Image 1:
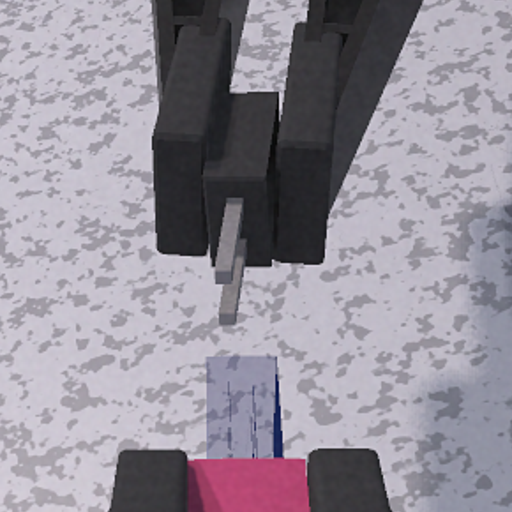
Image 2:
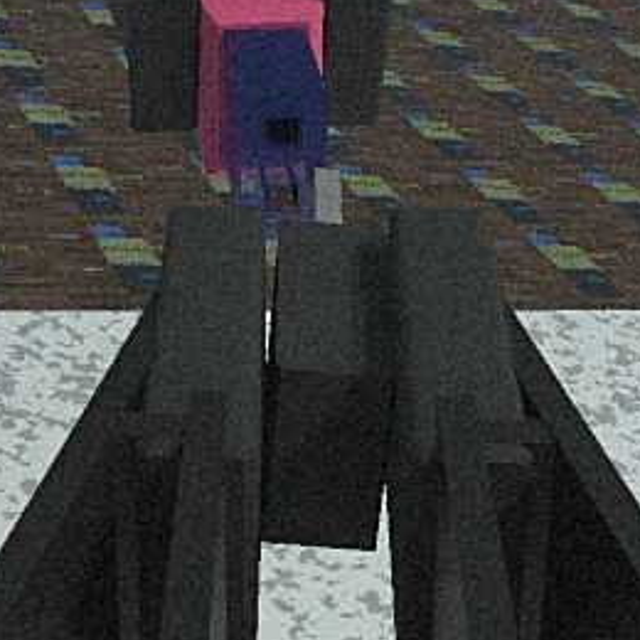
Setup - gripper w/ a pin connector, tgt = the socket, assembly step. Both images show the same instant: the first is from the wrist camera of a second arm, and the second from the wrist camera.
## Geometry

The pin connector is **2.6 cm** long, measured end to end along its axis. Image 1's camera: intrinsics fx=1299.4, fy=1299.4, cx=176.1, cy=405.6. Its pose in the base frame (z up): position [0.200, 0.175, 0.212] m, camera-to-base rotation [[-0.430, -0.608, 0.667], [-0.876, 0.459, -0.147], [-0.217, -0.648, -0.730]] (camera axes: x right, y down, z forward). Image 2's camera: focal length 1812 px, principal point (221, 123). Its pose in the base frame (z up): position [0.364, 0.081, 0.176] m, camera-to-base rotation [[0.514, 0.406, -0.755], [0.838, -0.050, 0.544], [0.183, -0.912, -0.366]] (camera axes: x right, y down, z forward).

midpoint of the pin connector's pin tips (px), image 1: (225, 298)
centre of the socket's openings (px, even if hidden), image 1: (240, 401)
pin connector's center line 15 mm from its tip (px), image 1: (241, 200)
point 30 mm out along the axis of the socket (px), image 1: (232, 193)
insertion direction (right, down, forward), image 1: [-0.01, 0.72, -0.69]
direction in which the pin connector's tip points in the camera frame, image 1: [-0.14, 0.72, -0.69]
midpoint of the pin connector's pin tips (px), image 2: (322, 215)
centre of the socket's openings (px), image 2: (283, 167)
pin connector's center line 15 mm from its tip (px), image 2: (325, 343)
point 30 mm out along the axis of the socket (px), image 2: (349, 415)
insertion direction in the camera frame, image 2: [-0.09, -0.42, 0.90]
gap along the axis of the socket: 11.1 mm
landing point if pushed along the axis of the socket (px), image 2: (300, 139)
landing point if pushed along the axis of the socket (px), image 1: (227, 384)
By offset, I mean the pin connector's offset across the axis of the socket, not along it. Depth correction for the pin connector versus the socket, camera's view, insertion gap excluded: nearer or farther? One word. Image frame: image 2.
farther
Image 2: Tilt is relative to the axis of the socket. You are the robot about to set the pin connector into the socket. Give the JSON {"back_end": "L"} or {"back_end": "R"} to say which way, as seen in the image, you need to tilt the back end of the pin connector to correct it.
{"back_end": "R"}
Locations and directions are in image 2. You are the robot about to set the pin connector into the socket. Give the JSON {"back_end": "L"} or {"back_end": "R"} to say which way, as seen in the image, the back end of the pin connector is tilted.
{"back_end": "L"}
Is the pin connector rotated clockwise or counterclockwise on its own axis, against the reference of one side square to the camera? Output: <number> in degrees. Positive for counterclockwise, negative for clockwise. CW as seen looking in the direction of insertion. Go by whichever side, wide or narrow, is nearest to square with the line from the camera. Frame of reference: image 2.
-6
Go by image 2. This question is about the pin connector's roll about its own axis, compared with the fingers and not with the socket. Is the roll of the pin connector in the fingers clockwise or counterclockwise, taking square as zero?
clockwise
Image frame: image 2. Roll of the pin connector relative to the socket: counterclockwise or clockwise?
clockwise
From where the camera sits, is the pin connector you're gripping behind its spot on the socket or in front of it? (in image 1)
In front
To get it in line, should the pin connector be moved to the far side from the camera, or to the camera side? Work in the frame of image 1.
To the far side from the camera, 2.2 mm.
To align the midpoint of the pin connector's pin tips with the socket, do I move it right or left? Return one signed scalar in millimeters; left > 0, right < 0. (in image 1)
-1.1
